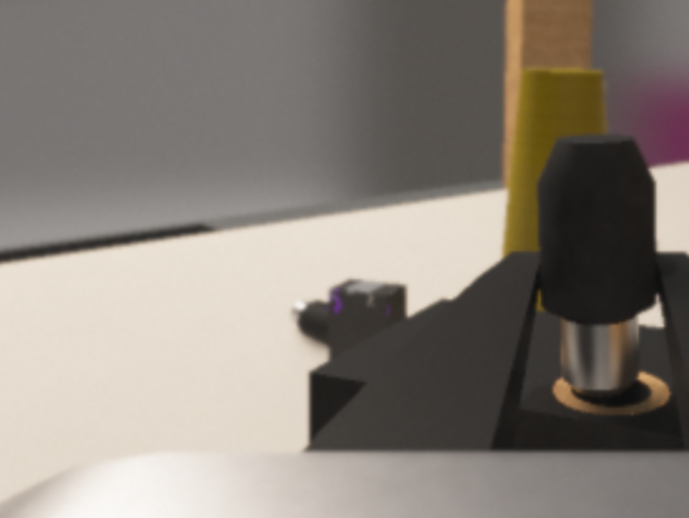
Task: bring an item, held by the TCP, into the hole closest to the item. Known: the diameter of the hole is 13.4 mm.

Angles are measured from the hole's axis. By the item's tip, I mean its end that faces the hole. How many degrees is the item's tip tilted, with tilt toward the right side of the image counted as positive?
3°
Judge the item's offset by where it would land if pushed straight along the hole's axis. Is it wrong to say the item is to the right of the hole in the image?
Yes
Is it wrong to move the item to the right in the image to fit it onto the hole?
No
